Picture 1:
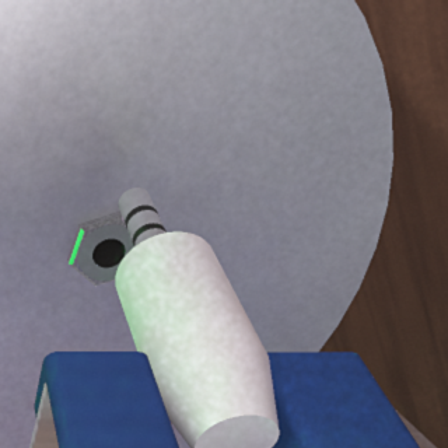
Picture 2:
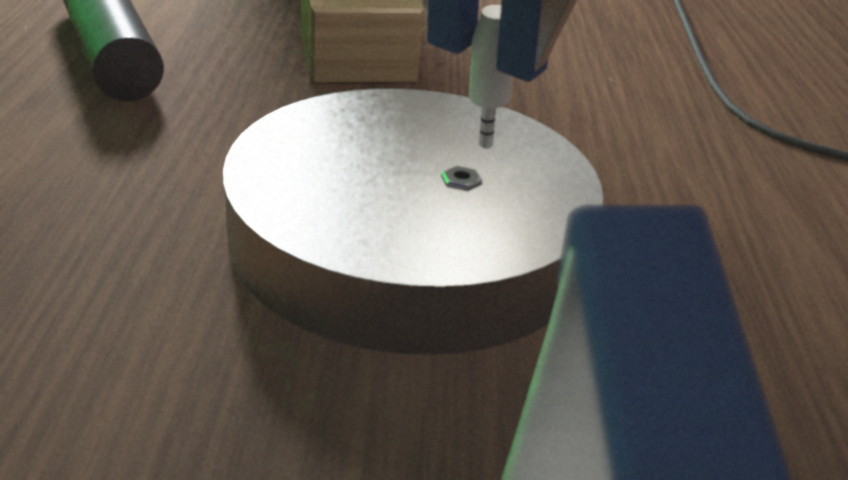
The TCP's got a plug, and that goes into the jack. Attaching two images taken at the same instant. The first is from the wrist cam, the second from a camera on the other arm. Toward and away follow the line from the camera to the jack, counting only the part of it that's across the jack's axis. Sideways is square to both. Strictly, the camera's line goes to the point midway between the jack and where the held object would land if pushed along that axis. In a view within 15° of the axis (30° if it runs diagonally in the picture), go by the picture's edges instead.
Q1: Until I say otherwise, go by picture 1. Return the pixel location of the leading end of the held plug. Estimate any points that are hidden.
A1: (132,198)
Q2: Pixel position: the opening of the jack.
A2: (108,253)
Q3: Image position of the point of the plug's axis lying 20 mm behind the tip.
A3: (180,311)
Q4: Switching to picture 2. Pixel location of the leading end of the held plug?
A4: (485,145)
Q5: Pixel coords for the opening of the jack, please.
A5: (462,175)
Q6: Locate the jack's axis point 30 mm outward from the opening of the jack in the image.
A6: (476,58)
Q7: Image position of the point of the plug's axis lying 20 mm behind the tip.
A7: (491,74)
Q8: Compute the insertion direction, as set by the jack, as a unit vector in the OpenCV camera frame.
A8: [-0.08, 0.82, 0.57]
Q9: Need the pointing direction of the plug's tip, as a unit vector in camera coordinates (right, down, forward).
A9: [-0.02, 0.75, 0.66]
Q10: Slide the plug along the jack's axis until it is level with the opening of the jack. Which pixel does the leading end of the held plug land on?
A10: (483,161)
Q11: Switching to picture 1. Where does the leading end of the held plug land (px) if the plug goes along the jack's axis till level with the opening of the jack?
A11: (124,183)
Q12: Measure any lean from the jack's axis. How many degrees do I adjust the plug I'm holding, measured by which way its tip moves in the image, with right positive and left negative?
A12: -3°
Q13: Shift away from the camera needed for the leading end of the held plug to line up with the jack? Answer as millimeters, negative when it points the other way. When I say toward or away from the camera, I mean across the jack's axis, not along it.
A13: 7.7
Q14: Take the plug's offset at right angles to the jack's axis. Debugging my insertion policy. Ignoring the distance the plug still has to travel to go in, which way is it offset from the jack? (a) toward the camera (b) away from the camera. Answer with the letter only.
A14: a
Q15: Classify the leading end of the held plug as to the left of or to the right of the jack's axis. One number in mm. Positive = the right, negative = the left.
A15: 5.2
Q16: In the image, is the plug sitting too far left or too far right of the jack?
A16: Right
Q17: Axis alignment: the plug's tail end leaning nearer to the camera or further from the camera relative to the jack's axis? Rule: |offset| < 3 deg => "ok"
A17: Further
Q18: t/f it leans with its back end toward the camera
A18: false
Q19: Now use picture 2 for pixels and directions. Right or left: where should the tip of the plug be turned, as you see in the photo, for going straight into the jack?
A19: left
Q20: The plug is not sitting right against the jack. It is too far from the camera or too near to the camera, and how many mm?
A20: Too far from the camera, by 7.9 mm.
